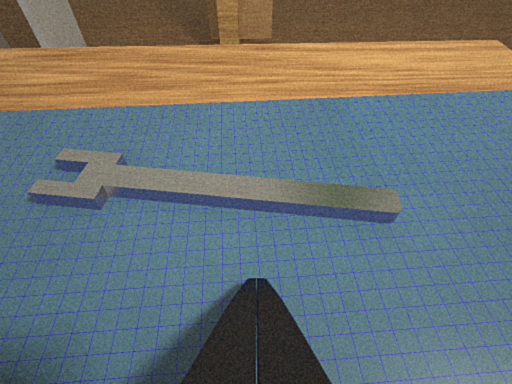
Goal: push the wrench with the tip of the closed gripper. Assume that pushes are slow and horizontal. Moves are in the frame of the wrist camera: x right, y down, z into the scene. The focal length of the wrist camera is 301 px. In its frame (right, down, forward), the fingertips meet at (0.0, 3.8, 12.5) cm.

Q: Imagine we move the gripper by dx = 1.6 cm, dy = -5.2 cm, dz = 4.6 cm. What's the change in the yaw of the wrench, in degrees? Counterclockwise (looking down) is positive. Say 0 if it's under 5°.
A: 18

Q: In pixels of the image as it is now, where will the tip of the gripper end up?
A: (284, 166)

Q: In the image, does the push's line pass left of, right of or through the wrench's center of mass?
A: Right of it
